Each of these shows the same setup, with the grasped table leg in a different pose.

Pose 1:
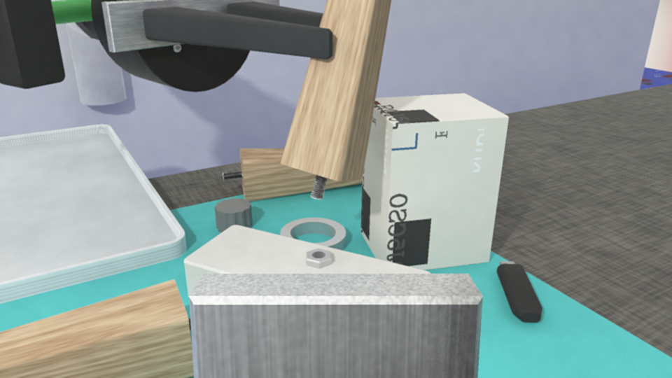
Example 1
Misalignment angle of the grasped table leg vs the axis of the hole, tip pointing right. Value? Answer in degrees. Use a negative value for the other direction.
-12.7
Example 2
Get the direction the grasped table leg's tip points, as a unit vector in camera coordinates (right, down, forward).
[-0.22, 0.96, 0.19]

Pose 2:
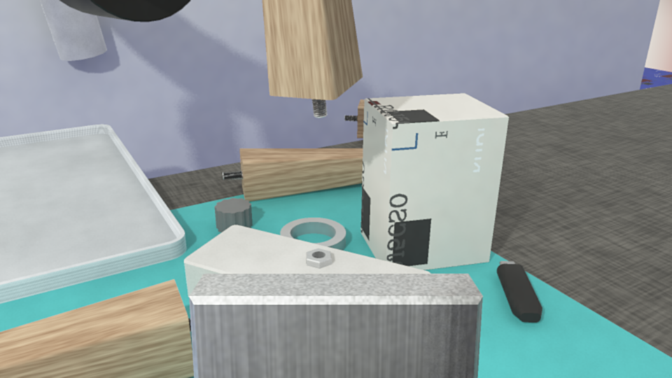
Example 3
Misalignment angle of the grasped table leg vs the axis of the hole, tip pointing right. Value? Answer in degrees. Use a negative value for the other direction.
5.8
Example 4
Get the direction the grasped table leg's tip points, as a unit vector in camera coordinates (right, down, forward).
[0.09, 0.87, 0.49]

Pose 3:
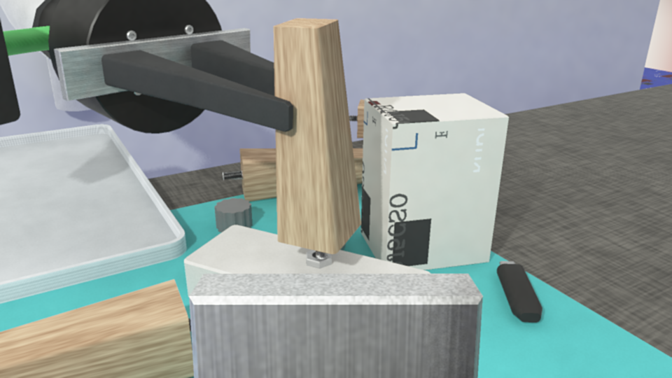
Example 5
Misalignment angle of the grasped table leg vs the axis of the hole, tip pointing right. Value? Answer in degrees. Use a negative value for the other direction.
3.0
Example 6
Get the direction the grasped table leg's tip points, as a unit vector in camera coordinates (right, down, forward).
[0.04, 0.89, 0.44]

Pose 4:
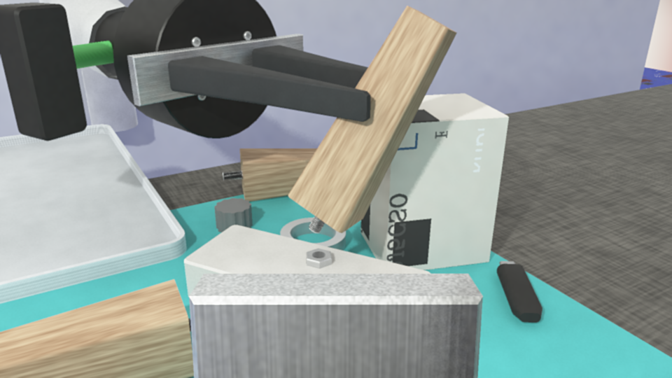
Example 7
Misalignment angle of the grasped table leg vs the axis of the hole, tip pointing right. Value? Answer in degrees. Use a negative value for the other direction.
-26.8
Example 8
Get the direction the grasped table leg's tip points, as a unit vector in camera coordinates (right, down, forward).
[-0.46, 0.81, 0.36]

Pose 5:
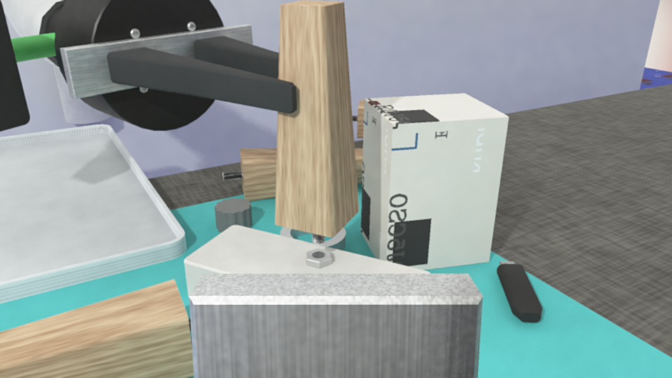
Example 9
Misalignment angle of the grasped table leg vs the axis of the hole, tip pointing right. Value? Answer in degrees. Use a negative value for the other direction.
0.9
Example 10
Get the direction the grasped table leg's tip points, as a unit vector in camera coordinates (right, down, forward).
[0.01, 0.91, 0.41]

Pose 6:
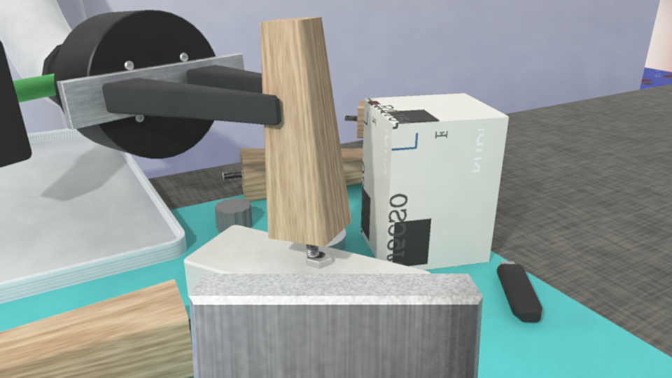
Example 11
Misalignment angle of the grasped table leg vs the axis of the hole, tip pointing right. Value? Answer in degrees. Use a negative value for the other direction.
4.2
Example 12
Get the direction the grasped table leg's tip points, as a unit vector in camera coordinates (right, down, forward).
[0.07, 0.94, 0.34]

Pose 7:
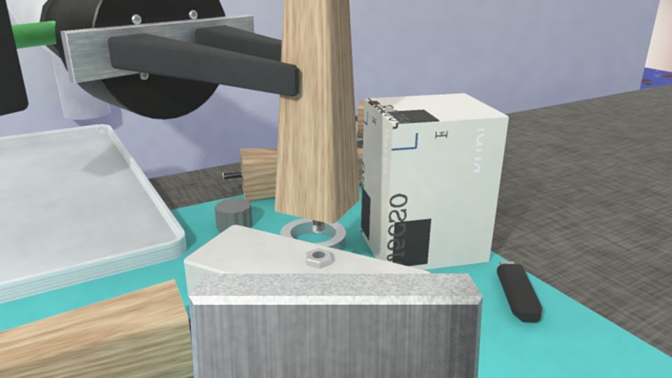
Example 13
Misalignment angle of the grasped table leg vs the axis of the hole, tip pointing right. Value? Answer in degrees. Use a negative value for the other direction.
0.0
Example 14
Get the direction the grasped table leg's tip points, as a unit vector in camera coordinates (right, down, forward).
[-0.01, 0.92, 0.40]

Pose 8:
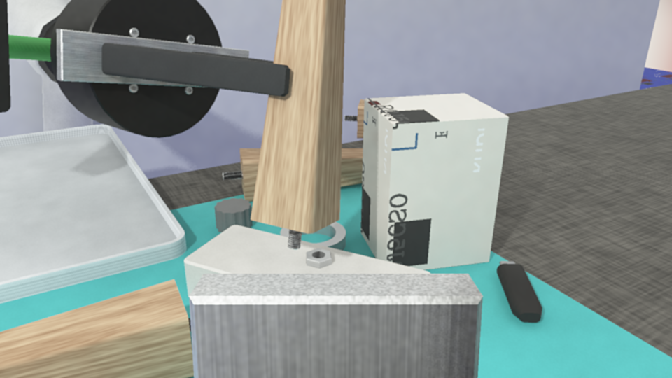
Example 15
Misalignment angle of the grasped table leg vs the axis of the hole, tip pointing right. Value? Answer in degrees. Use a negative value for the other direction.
-5.8
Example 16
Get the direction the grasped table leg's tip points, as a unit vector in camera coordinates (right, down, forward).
[-0.10, 0.97, 0.22]
